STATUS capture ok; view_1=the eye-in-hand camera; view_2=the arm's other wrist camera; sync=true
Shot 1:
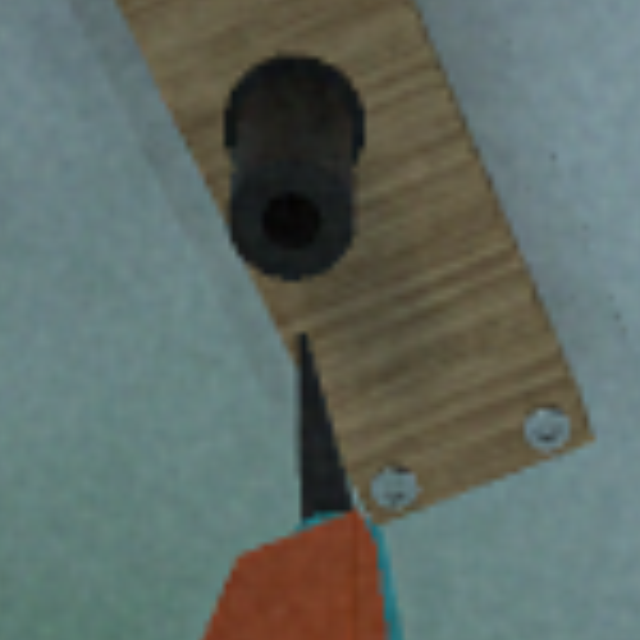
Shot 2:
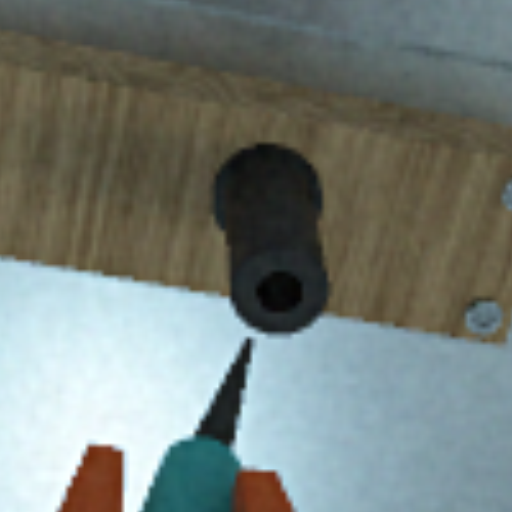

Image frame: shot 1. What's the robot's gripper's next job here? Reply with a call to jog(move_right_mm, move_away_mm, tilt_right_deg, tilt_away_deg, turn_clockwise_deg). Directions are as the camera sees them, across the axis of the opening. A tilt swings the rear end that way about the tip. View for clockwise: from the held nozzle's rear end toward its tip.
jog(-1.4, -5.7, -5, -10, 0)
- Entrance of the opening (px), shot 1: (291, 221)
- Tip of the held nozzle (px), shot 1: (302, 337)
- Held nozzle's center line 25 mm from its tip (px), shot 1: (323, 482)
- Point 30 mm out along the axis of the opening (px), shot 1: (288, 323)
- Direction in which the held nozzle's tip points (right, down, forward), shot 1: [-0.10, -0.57, 0.82]
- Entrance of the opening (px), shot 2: (279, 292)
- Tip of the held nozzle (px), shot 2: (249, 341)
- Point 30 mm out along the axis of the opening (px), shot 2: (293, 391)
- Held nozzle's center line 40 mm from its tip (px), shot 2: (194, 493)
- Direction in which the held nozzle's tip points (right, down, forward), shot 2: [0.20, -0.40, 0.90]
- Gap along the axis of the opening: 20 mm
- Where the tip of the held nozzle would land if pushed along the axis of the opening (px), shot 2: (243, 278)
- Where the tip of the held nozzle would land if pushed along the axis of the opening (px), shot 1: (303, 268)
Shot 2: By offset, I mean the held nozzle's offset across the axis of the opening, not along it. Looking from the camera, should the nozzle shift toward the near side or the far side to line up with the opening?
Far side
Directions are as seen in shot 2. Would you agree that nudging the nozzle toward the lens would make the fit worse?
Yes
